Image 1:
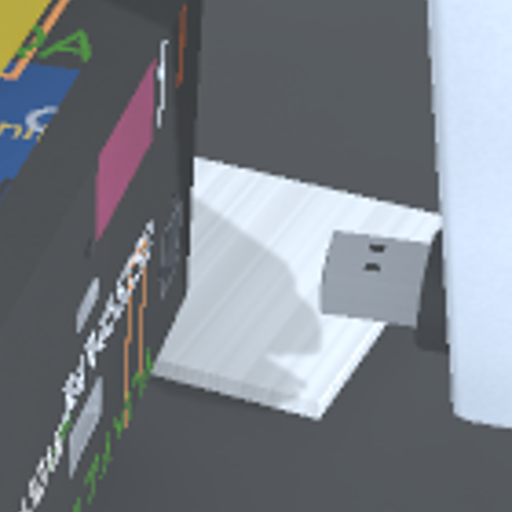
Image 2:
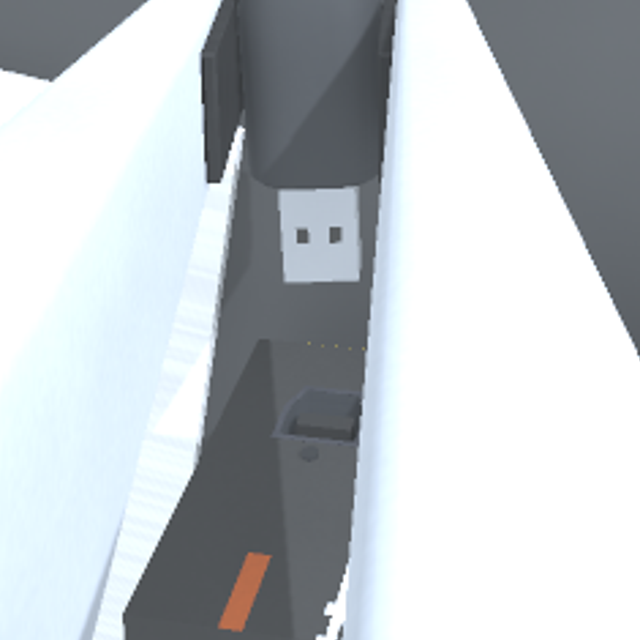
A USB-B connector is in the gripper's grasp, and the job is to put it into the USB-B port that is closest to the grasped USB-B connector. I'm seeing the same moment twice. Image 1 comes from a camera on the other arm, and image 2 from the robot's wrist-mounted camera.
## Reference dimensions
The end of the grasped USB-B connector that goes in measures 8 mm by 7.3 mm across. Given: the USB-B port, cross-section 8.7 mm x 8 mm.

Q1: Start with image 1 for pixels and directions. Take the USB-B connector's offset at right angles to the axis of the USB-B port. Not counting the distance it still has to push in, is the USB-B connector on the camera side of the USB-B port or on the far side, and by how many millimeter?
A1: On the camera side, 1 mm.
